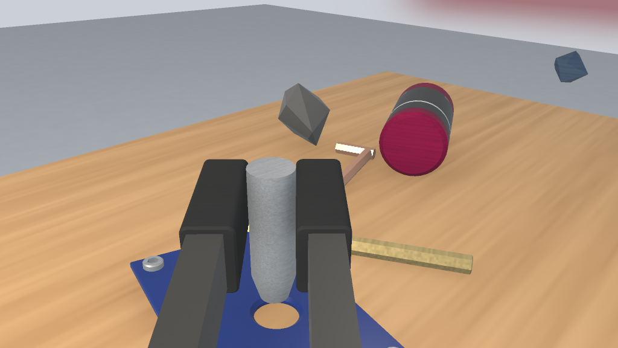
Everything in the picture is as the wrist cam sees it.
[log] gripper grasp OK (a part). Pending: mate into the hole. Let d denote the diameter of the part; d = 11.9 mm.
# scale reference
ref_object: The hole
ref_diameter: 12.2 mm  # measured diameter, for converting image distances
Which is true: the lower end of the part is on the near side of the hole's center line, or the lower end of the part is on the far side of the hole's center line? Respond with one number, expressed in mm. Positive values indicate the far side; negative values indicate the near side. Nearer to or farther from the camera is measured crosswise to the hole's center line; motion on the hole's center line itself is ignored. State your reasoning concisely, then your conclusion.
Tip at [274, 294], hole at [276, 311]
Gap along the axis ≈ 2.6 mm
Pushed straight in, it lands at [274, 302]
Its miss has a component of 9.2 px to the far side
Scale that way ≈ 2.33 px/mm
Offset = 9.2 / 2.33 = 3.9 mm
So: 3.9
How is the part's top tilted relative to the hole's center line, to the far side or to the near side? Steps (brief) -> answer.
Tip at [274, 294]
30 mm back along its center line: [271, 196]
If it were straight, that would be at [275, 193]
The difference has a component of 2.5 px to the near side
At about 1.78 px/mm, that's 2.5 / 1.78 = 1.4 mm
Its top leans asin(1.4 / 30) = 3° that way, so its tip points to the far side
So: Near side
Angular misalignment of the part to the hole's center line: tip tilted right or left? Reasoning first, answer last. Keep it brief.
Tip at [274, 294]
30 mm back along its center line: [271, 196]
If it were straight, that would be at [275, 193]
The difference has a component of 3.6 px left
At about 4.07 px/mm, that's 3.6 / 4.07 = 0.9 mm
Its top leans asin(0.9 / 30) = 2° that way, so its tip points right
So: Right
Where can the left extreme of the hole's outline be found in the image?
[253, 311]
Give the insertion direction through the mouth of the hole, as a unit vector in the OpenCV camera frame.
[-0.03, 0.92, 0.40]
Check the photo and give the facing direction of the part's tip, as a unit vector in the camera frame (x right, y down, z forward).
[-0.01, 0.90, 0.44]
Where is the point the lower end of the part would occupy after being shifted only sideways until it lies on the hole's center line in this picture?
[276, 303]
